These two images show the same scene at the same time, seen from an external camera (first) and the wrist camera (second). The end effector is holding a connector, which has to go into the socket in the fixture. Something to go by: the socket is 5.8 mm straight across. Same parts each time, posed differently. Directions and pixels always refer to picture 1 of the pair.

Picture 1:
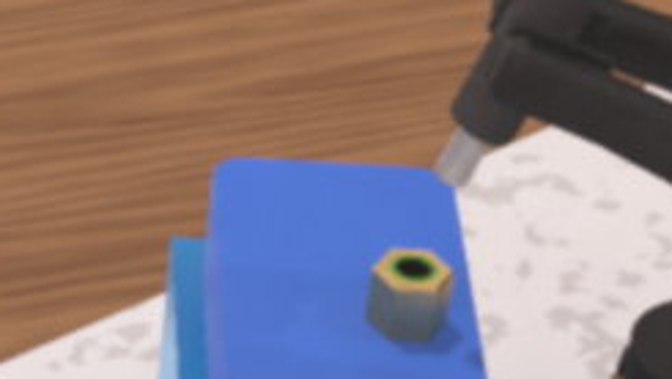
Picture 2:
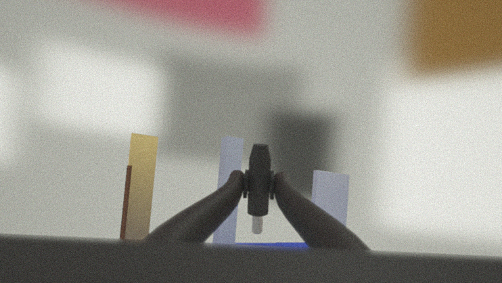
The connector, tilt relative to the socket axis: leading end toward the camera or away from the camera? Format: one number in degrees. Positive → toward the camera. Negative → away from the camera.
-1
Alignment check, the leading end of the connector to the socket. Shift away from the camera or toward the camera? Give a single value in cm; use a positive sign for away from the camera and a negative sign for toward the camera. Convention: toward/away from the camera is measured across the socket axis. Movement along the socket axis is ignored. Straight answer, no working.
-0.07
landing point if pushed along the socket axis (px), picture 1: [433, 269]
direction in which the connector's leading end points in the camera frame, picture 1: [-0.37, 0.65, 0.66]
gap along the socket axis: 1.60 cm

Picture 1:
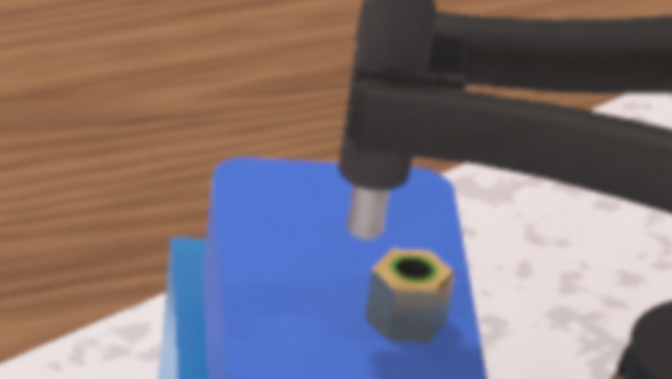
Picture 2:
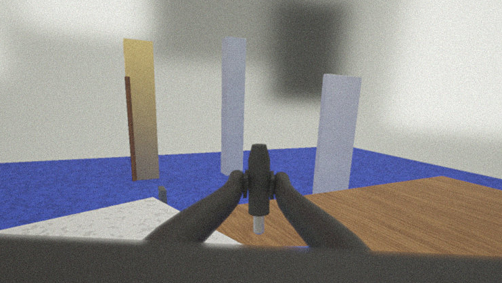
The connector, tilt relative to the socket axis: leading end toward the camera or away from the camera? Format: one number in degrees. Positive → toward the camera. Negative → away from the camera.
-2
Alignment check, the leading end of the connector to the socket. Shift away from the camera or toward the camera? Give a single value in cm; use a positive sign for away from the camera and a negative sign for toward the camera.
+0.58
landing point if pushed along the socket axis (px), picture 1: [356, 281]
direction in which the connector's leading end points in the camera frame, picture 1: [-0.07, 0.72, 0.69]
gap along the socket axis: 0.87 cm

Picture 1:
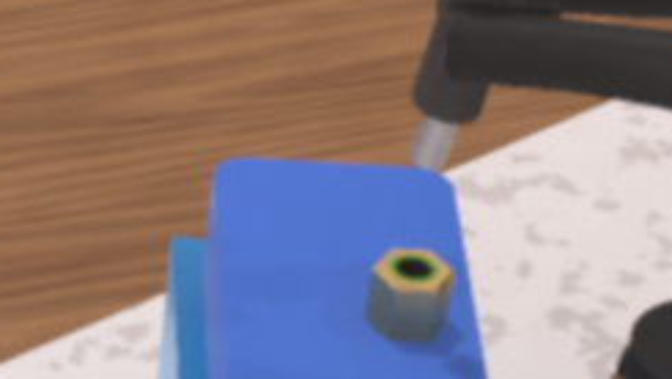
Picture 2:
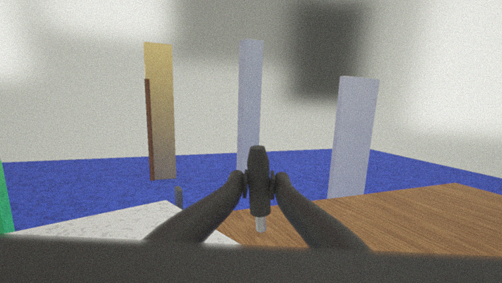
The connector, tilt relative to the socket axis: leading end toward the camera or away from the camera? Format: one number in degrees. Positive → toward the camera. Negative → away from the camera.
-4
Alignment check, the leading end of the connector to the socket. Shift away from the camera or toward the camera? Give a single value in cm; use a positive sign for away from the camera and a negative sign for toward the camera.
+0.09
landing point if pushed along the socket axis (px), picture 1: [407, 270]
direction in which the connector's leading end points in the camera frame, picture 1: [-0.20, 0.67, 0.71]
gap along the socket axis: 1.91 cm

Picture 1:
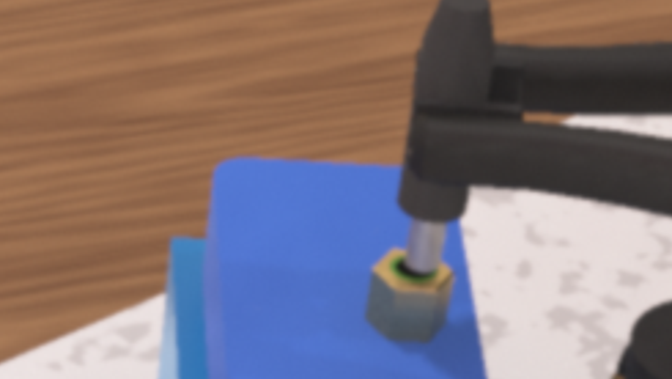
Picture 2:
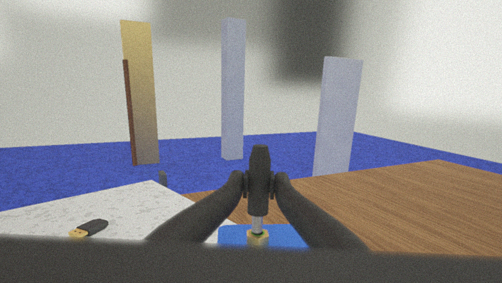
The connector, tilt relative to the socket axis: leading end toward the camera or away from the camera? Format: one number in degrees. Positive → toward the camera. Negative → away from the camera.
0
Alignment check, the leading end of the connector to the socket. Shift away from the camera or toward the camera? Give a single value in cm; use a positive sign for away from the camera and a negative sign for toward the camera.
+0.04
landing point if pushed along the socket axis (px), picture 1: [420, 271]
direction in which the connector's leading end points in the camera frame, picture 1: [-0.07, 0.75, 0.66]
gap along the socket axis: 0.09 cm

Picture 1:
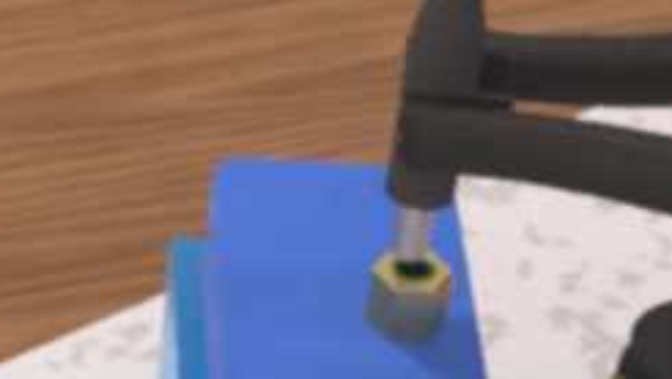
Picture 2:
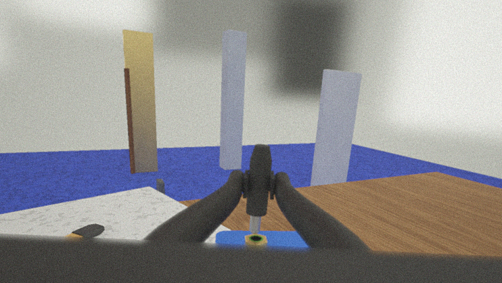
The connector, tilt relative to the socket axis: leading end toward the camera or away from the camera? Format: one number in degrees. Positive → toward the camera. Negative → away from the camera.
+2
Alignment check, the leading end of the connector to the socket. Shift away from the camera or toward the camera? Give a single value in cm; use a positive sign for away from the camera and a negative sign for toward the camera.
+0.11
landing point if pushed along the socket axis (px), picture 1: [404, 271]
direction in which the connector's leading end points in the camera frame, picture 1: [-0.10, 0.76, 0.64]
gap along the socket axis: 0.29 cm

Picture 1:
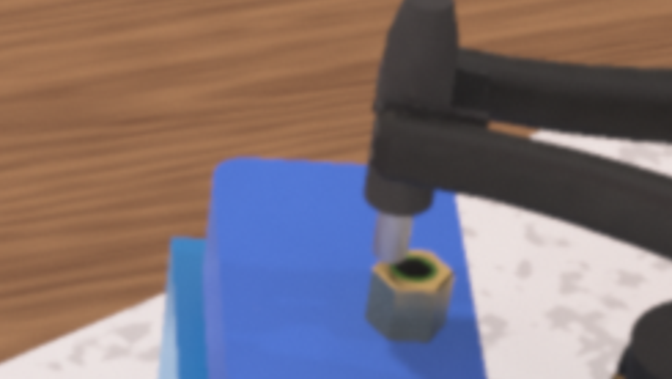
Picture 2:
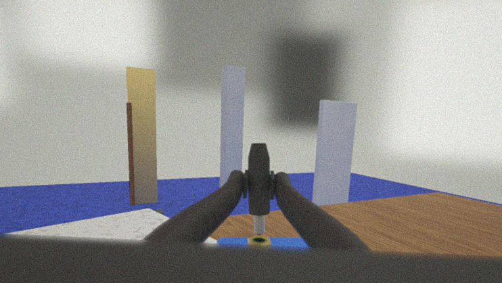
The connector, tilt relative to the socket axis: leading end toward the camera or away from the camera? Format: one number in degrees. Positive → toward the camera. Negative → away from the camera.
-3
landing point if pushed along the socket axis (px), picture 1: [387, 265]
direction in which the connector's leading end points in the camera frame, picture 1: [-0.06, 0.72, 0.70]
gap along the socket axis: 0.17 cm
